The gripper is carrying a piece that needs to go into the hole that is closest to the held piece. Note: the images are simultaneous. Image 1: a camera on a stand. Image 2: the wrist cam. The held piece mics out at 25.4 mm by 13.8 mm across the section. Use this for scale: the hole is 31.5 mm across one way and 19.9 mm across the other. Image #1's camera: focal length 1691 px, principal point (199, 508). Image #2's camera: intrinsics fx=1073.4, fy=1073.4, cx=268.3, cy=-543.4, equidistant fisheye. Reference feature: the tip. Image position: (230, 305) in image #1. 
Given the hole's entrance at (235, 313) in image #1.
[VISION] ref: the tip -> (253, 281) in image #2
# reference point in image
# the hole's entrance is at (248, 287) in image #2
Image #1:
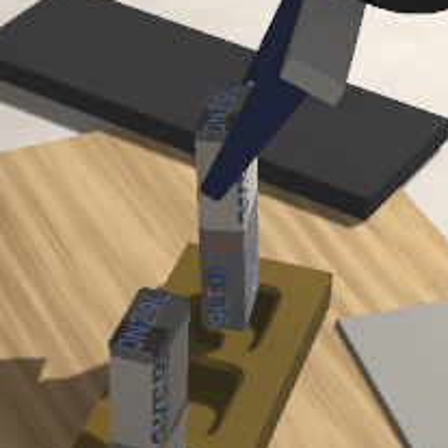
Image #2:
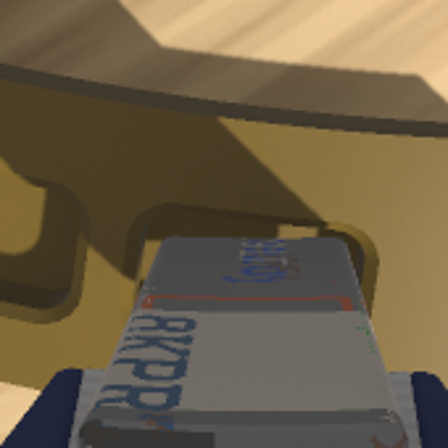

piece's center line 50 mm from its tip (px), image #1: (227, 165)
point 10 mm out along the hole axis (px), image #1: (236, 287)
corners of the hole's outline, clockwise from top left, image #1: (220, 277), (280, 290), (251, 351), (189, 337)
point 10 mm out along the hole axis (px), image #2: (246, 310)
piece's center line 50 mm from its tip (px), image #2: (246, 413)
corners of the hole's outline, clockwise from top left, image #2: (143, 209), (370, 236), (351, 357), (127, 330)
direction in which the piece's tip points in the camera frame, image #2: [0.00, 0.47, 0.88]
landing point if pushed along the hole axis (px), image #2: (253, 276)
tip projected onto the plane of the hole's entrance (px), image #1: (230, 311)

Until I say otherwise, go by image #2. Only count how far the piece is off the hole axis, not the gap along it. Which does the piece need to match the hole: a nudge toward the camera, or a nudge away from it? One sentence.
It needs a nudge away from the camera.

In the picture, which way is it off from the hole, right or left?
right

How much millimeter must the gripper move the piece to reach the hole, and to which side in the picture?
1 mm to the left

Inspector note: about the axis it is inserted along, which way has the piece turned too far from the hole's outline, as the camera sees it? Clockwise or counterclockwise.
counterclockwise

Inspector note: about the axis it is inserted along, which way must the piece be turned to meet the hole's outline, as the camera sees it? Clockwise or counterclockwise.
clockwise

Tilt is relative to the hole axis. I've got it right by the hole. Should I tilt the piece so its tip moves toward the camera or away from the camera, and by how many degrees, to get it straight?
Tip toward the camera, 3°

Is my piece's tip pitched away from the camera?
Yes.

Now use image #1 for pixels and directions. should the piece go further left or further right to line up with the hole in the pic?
further right

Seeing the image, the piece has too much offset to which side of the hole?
The left
